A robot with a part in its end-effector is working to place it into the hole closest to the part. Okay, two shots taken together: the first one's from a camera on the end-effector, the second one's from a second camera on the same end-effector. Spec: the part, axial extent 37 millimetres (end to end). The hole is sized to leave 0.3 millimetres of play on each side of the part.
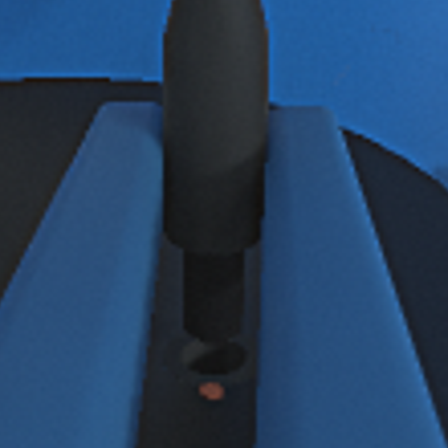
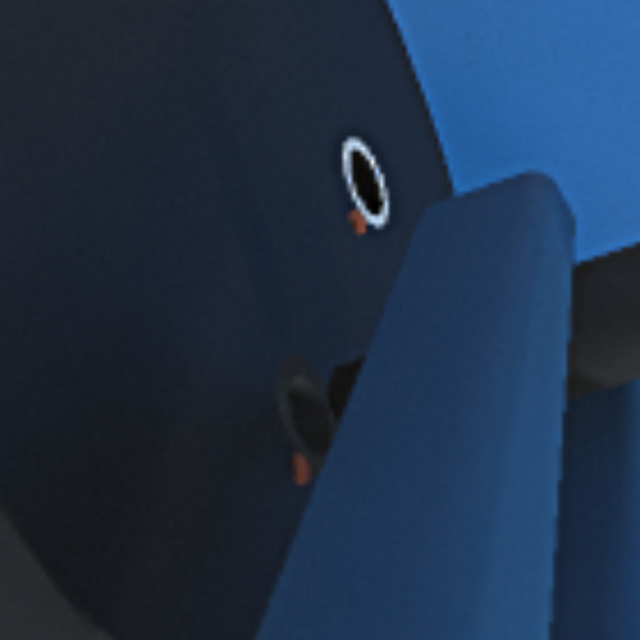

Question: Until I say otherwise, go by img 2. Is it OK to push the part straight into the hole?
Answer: Yes. It's lined up and straight, so push it straight in.
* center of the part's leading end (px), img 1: (213, 332)
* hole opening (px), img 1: (213, 356)
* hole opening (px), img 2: (310, 416)
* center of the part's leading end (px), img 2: (340, 404)
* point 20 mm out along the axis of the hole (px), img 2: (561, 339)
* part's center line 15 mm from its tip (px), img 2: (528, 346)
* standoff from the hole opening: 2.5 mm
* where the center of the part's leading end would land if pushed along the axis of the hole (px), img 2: (310, 413)
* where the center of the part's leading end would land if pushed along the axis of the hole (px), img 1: (212, 355)
